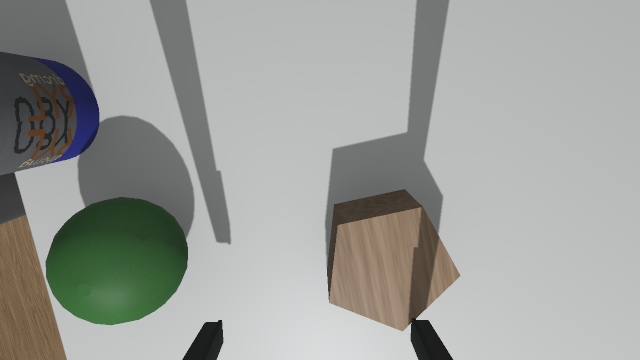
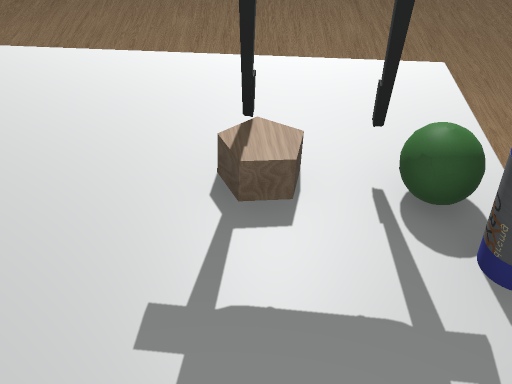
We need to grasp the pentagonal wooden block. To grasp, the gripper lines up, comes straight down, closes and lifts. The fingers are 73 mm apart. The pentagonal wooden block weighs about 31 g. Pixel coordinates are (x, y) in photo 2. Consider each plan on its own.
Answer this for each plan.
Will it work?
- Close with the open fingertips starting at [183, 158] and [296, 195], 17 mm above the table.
No
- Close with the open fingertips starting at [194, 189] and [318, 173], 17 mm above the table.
No
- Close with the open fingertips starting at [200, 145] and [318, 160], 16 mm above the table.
Yes
